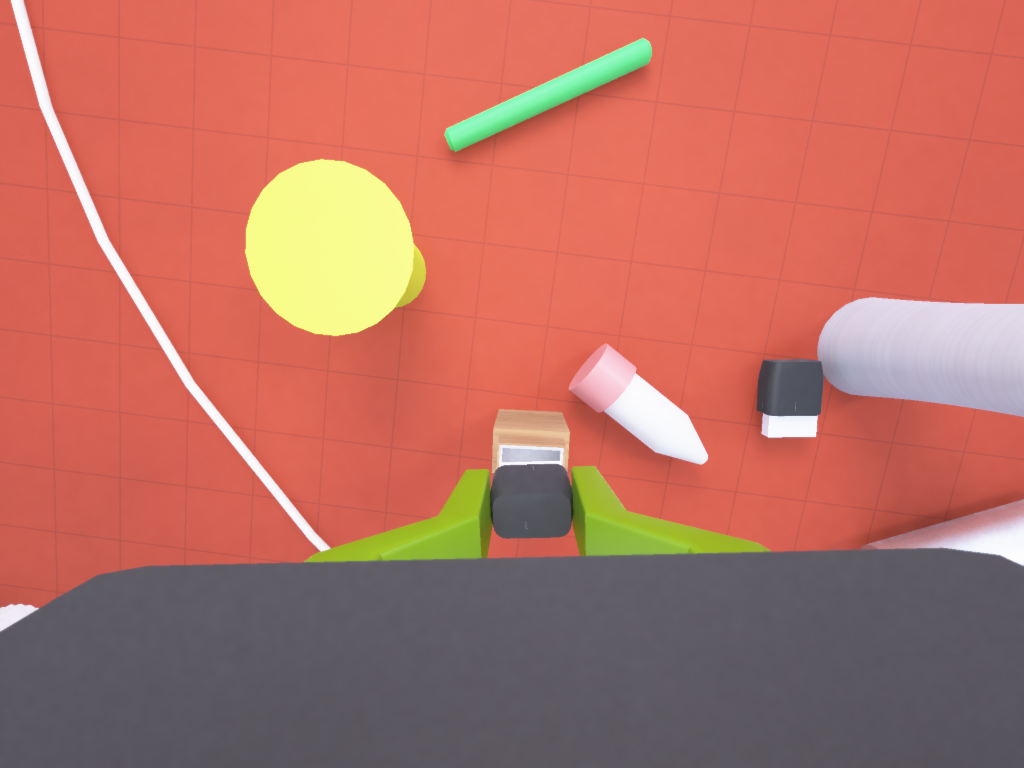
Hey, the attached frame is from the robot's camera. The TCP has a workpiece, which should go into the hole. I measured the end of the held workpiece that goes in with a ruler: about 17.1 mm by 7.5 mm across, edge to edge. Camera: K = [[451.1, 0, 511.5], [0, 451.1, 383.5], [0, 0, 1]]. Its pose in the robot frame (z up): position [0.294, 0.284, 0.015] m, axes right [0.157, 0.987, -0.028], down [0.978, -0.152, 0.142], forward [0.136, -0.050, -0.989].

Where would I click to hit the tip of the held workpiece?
[530, 474]
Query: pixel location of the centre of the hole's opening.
[530, 461]
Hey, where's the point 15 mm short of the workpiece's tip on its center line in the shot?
[531, 494]
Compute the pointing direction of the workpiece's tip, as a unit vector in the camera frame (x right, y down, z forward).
[0.03, -0.14, 0.99]
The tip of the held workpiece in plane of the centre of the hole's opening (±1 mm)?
no
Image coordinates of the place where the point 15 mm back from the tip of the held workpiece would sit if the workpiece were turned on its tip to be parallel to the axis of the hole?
[531, 494]
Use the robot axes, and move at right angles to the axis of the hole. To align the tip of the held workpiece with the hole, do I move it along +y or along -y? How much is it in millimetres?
0.4 mm +y
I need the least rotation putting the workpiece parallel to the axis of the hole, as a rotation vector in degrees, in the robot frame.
[0, 0, 0]
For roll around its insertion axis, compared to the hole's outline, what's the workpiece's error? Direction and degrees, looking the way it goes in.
Counterclockwise 4.7°
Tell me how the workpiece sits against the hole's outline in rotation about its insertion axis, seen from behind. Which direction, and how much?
Counterclockwise, 4.7 degrees
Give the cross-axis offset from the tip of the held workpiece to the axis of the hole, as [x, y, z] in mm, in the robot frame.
[-1.1, 0.4, 0.0]
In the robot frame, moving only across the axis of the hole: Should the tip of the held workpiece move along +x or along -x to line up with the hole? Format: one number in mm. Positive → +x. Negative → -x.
-1.1
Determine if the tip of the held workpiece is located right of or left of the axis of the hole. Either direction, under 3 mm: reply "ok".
ok
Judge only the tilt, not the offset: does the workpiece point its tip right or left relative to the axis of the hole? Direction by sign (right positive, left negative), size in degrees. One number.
0.0
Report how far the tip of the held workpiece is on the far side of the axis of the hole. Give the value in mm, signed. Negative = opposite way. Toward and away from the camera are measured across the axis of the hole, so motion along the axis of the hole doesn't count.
1.1
